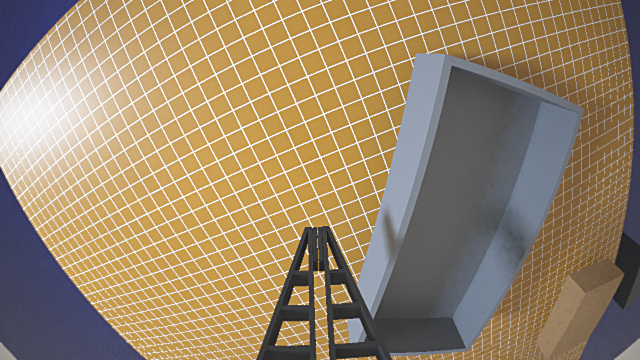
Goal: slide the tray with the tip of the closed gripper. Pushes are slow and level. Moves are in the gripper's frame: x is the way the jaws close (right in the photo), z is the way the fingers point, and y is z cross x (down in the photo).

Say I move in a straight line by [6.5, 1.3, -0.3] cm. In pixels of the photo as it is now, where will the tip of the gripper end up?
[437, 244]

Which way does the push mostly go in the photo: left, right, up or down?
right

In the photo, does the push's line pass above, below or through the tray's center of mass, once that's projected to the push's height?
Through it

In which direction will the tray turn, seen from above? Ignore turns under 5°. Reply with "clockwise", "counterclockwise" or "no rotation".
no rotation

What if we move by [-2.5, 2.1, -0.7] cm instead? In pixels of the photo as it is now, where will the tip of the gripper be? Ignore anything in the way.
[271, 270]

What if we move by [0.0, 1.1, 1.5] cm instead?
[317, 227]
